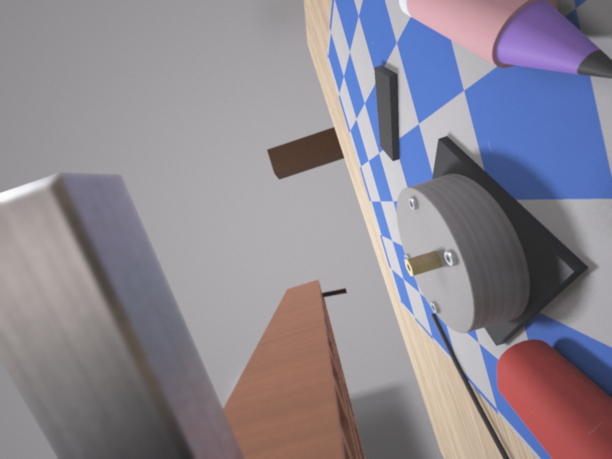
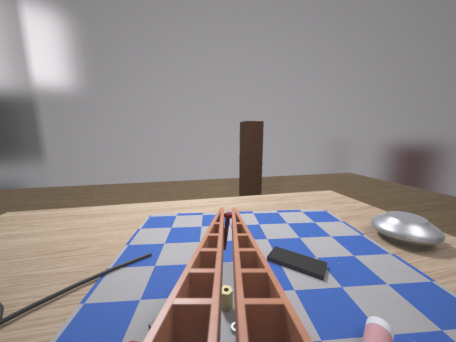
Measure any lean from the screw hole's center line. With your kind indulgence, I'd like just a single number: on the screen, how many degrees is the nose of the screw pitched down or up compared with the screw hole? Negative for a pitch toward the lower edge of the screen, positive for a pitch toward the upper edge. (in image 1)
-6°
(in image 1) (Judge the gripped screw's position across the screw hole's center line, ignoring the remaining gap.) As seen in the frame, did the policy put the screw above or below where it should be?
Below
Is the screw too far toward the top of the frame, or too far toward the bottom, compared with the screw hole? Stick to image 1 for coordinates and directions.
Too far toward the bottom
